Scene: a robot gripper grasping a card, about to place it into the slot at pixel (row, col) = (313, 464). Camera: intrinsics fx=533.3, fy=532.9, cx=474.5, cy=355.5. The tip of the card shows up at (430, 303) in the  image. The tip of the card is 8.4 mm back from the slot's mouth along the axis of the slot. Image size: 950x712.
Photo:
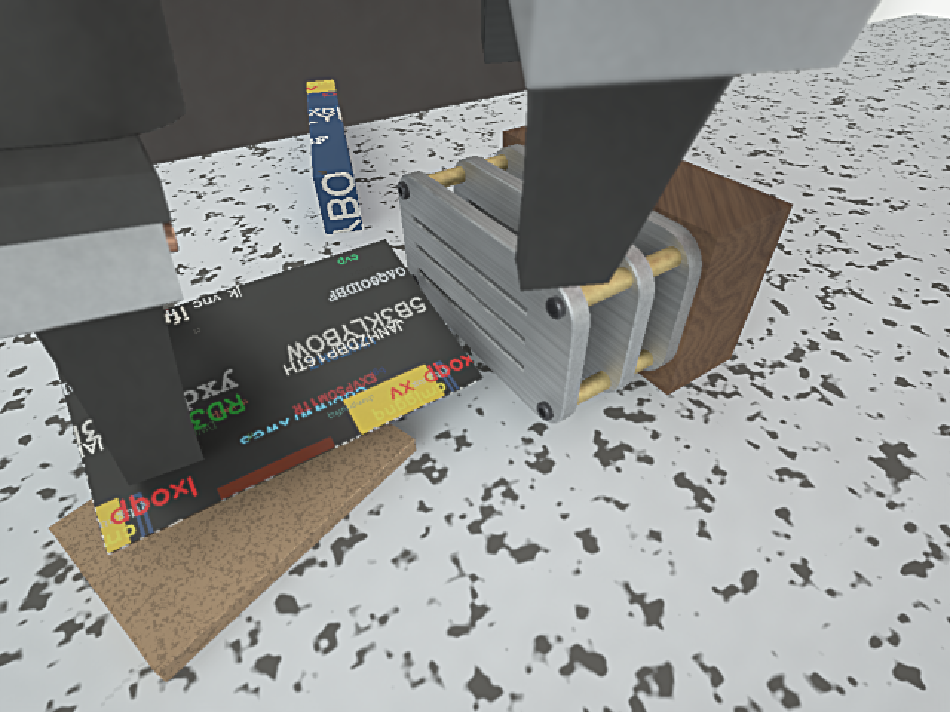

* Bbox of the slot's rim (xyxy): [419, 270, 520, 368]
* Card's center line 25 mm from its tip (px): (346, 336)
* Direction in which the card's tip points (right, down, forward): [0.84, -0.38, 0.40]
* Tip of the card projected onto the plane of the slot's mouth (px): (456, 293)
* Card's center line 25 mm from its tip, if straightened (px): (346, 336)
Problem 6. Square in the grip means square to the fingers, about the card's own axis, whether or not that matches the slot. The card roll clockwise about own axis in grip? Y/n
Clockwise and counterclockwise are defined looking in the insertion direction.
Yes
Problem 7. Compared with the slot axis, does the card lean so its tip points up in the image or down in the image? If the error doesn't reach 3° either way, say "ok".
ok
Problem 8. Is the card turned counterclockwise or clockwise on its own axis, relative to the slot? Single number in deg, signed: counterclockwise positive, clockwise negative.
-17
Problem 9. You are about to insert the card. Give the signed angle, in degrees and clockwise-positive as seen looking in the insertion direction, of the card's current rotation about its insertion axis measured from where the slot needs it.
+17°
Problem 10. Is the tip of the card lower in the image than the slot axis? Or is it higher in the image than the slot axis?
Higher
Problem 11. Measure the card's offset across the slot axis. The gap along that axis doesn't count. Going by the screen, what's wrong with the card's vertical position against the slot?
It's high
